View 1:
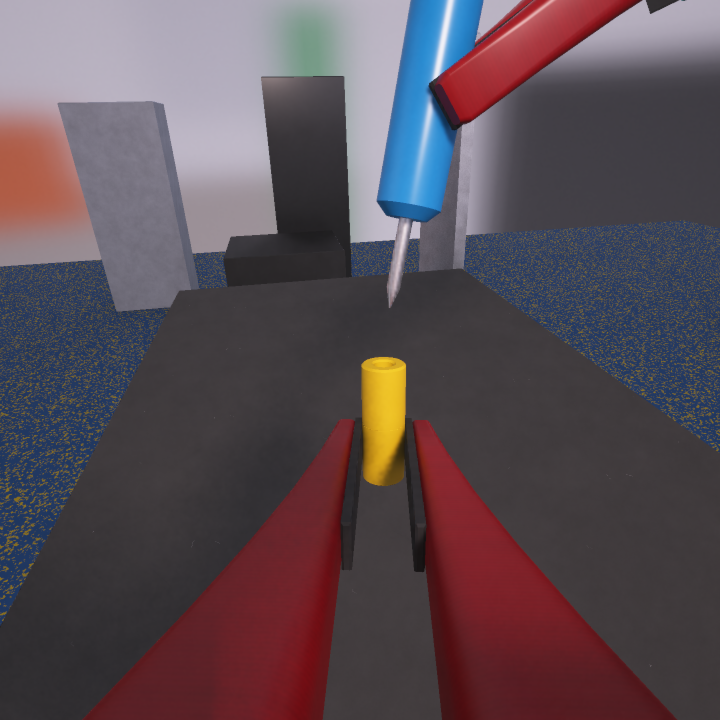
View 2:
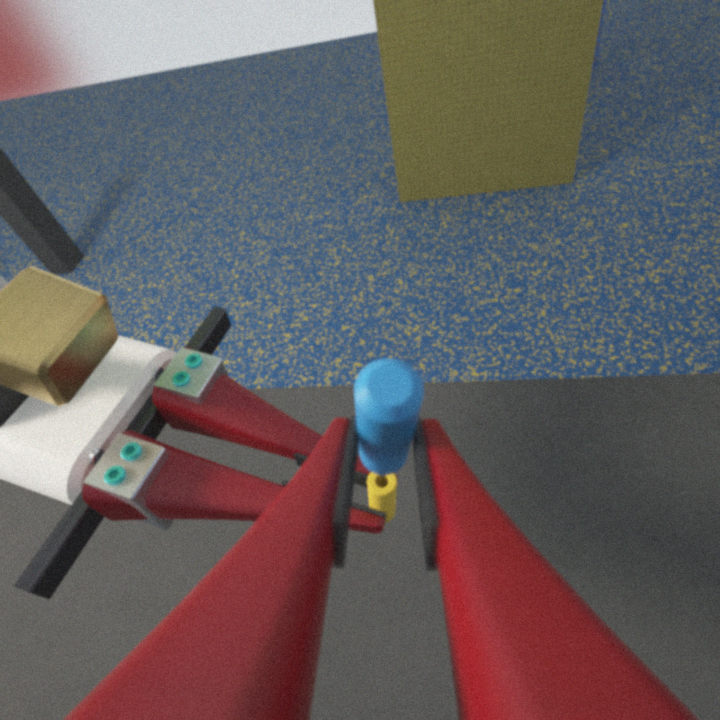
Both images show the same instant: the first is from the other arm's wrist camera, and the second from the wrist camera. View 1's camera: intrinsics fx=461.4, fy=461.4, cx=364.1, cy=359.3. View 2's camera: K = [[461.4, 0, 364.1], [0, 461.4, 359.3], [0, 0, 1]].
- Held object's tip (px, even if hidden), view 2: (382, 468)
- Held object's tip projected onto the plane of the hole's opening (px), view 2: (382, 484)
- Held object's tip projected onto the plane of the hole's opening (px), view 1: (389, 362)
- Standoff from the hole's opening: 11 mm
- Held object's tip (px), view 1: (389, 307)
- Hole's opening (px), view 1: (383, 363)
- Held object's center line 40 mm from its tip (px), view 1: (435, 64)
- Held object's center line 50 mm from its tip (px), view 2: (388, 400)
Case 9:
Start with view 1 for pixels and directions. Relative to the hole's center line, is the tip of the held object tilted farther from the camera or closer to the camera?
Closer
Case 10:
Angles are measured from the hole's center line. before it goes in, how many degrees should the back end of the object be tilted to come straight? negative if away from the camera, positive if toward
+5°
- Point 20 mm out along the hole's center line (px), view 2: (382, 448)
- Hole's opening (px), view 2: (382, 480)
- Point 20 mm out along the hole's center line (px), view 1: (383, 254)
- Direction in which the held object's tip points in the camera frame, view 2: [0.01, 0.45, 0.89]
